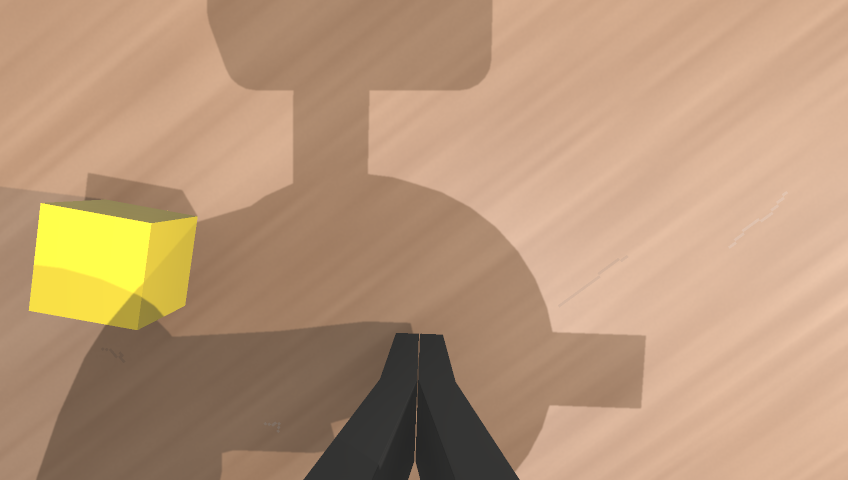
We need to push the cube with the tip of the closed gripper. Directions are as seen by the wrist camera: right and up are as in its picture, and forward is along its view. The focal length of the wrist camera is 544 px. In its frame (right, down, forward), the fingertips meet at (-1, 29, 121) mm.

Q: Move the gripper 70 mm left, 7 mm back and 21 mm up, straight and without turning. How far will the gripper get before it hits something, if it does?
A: About 49 mm

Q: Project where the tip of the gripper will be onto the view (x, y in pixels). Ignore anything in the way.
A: (82, 277)

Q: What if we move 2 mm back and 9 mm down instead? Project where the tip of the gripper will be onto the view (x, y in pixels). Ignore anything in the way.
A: (417, 416)

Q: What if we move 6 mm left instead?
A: (391, 371)
